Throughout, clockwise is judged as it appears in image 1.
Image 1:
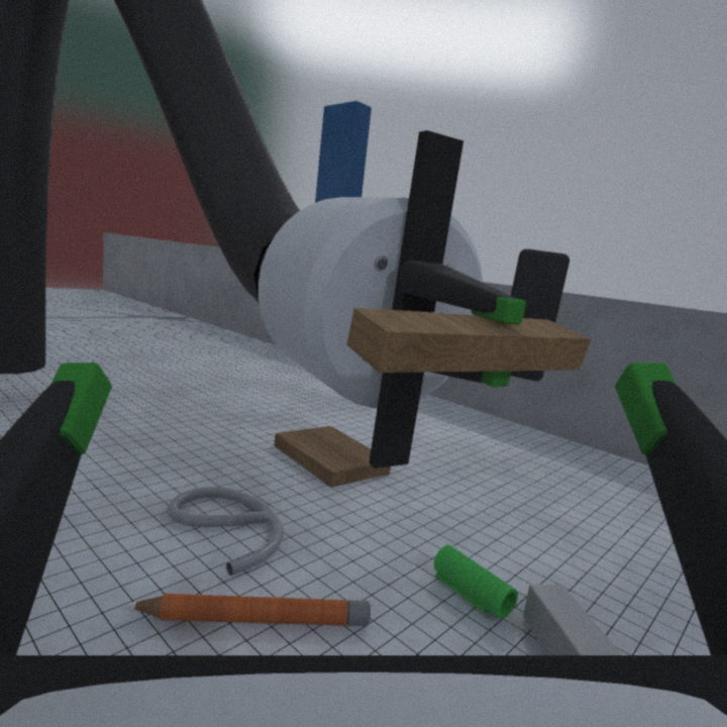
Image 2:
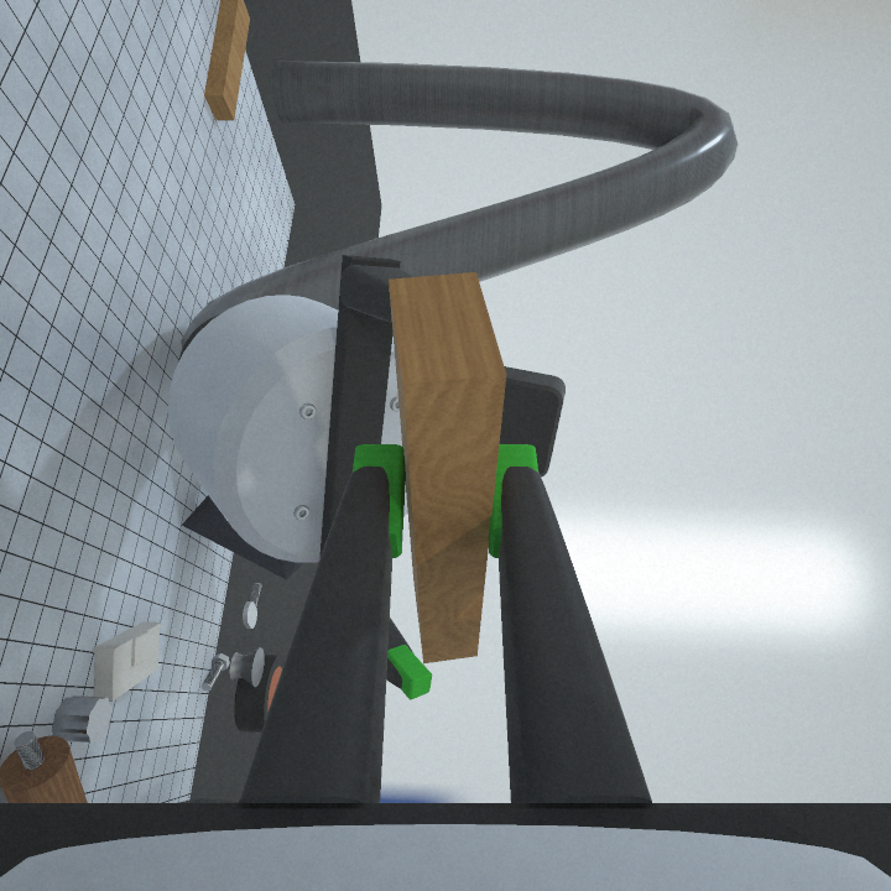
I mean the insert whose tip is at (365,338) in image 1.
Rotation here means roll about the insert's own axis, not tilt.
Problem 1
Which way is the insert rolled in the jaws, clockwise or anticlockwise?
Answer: clockwise
